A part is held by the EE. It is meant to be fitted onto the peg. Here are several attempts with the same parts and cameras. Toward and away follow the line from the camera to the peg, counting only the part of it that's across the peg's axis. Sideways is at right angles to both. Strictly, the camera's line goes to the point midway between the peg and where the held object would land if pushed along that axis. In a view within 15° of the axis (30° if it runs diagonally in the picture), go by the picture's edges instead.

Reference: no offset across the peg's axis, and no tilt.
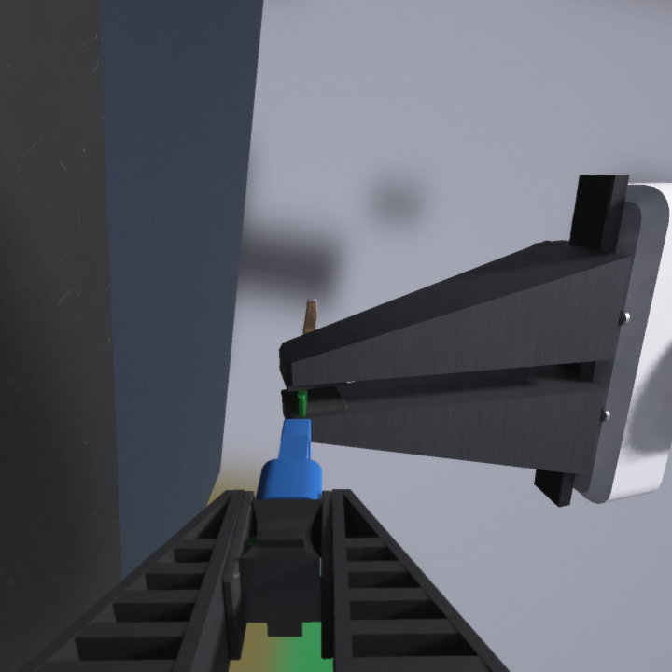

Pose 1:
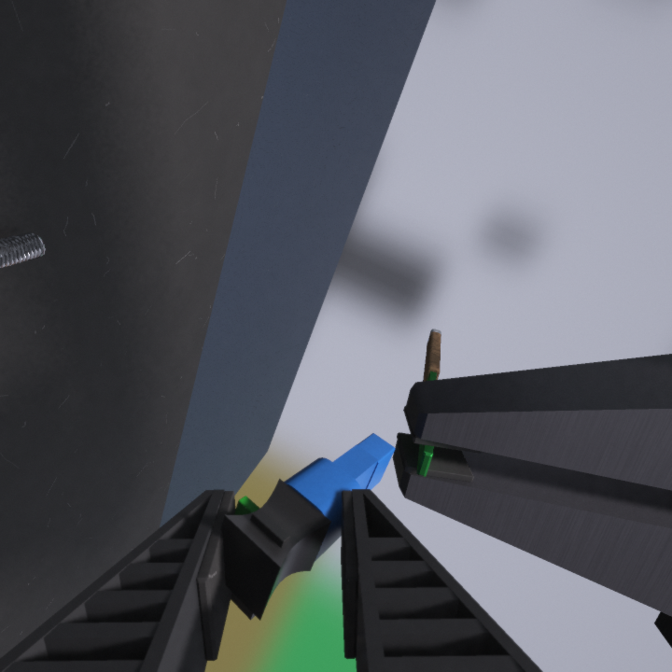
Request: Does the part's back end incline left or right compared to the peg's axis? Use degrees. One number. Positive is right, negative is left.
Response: -21
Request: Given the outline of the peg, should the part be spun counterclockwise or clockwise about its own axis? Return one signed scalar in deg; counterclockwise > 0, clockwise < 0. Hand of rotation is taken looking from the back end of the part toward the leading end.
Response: 8
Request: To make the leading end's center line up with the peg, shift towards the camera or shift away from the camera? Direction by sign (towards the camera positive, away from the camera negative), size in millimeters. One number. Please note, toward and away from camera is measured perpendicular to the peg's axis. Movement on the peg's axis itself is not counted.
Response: -0.8
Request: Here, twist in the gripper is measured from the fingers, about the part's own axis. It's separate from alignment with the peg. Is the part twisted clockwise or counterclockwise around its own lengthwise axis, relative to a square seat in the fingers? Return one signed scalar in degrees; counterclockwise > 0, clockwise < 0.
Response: -21
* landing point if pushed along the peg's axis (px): (378, 452)

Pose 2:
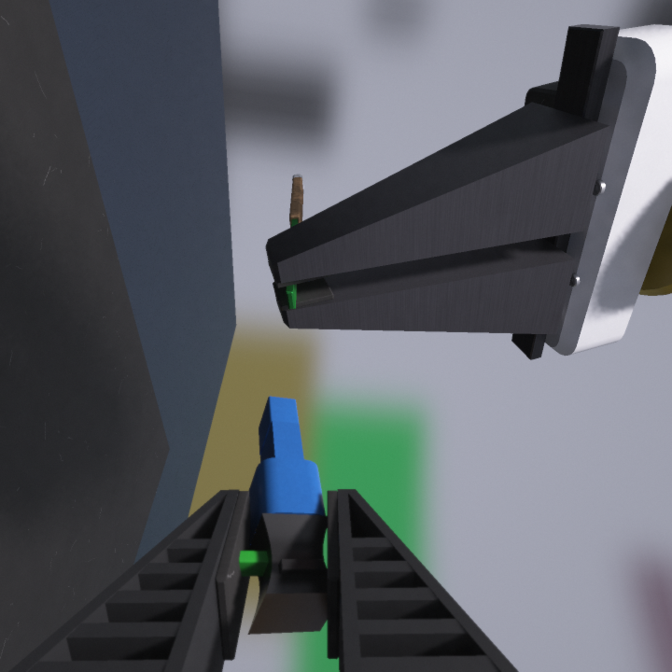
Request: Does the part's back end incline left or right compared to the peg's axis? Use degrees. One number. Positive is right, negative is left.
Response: 7
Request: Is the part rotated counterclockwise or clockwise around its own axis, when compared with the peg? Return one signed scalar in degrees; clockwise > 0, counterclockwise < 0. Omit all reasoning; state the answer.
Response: 22
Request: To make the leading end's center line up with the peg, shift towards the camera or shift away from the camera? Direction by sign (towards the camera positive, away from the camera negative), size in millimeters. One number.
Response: 2.7
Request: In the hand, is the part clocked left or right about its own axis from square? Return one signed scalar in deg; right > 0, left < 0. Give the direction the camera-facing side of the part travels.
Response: 17
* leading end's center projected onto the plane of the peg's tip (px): (285, 308)

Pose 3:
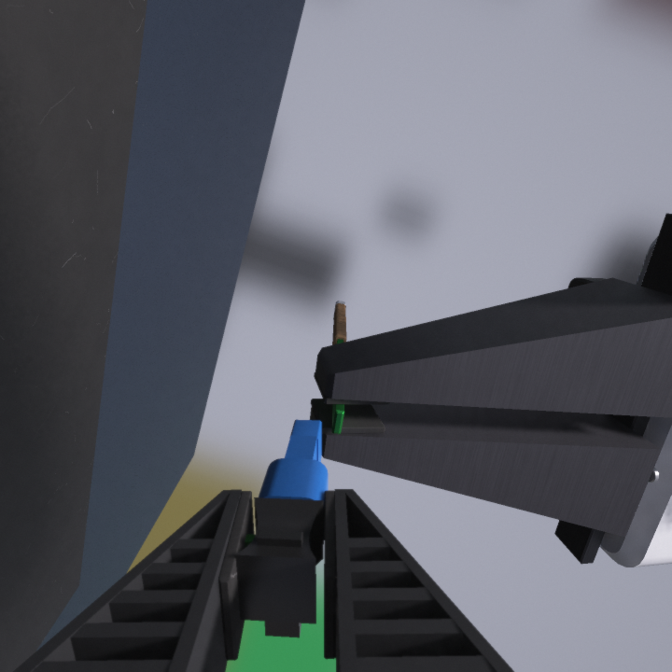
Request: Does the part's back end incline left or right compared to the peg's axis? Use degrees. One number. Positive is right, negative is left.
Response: -2
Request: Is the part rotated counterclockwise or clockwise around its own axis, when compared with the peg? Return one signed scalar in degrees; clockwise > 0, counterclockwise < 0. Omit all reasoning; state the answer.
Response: -8
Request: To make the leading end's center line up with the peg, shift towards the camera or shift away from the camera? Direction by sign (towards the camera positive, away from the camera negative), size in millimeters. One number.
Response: 3.4
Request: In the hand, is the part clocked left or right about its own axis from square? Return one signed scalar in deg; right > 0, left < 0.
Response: 0
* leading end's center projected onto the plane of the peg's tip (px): (308, 433)

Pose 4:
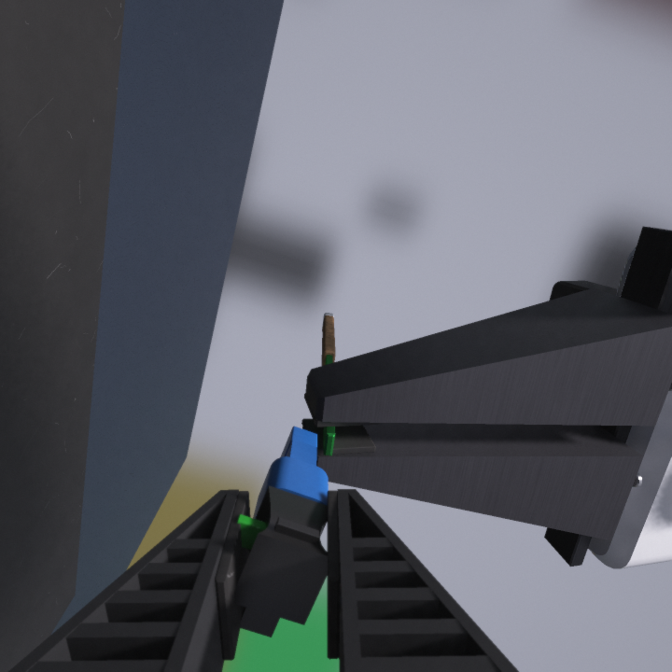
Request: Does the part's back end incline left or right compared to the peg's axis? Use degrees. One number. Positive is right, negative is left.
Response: 0
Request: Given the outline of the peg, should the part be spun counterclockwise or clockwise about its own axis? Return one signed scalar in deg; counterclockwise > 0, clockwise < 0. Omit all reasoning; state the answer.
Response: 14
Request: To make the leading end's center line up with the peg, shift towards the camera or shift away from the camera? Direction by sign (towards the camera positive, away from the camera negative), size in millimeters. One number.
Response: -0.3
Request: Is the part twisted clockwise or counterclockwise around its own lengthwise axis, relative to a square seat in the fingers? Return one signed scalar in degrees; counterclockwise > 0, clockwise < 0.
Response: -21
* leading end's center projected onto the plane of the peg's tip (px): (298, 443)

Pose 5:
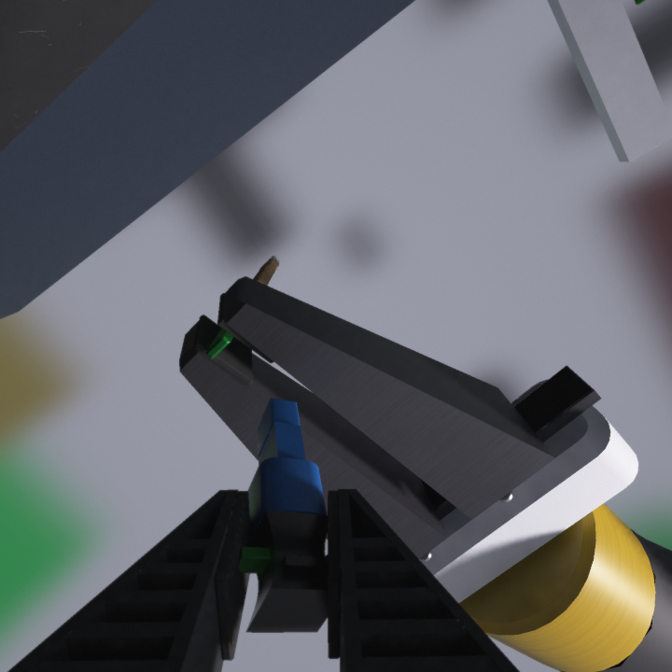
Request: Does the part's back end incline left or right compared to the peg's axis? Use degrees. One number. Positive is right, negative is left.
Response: 14
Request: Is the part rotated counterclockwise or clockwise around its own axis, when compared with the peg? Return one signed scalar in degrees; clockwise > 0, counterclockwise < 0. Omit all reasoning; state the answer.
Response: -26
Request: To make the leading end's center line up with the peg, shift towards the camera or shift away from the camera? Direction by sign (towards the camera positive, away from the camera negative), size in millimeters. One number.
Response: 8.7
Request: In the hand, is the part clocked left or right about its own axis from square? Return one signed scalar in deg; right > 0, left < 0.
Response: 21
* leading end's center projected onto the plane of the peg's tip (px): (278, 406)

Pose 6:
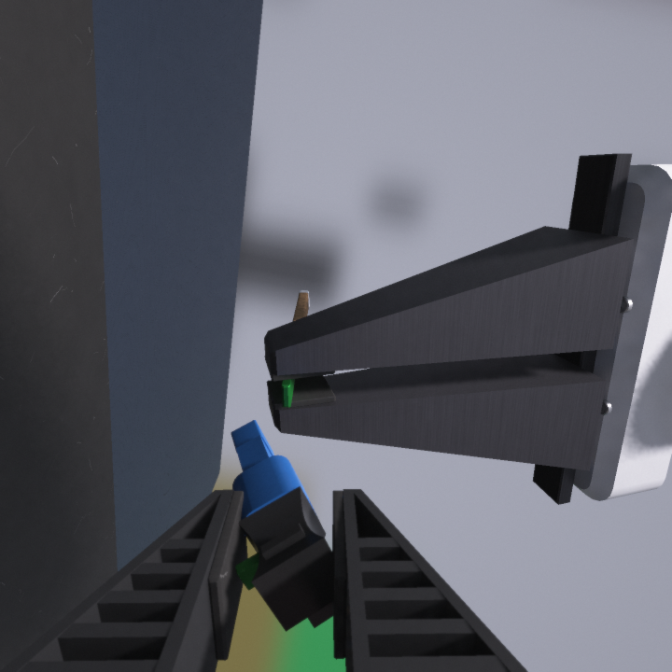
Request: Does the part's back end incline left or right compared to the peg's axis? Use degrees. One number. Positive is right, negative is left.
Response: 18
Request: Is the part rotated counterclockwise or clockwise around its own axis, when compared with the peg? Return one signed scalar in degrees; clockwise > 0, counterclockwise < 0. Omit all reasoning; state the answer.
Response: -22
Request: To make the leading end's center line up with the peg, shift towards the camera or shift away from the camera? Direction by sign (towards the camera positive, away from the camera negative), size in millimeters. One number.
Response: 7.3
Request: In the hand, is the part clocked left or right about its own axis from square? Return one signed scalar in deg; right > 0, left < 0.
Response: -22
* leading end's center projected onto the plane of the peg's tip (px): (259, 416)

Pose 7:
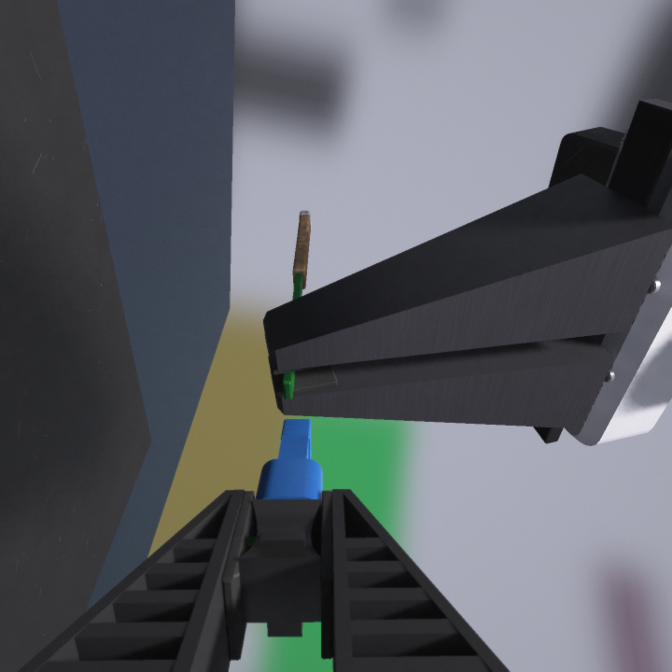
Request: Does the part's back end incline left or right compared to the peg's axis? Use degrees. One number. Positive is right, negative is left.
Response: -2
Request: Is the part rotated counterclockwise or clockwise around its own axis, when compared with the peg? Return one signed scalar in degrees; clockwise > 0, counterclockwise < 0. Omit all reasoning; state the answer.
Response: 0
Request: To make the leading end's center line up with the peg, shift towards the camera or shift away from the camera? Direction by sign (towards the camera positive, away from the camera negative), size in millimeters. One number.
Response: 2.3
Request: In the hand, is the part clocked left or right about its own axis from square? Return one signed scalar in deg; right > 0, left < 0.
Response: 0
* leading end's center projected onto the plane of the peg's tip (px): (300, 398)
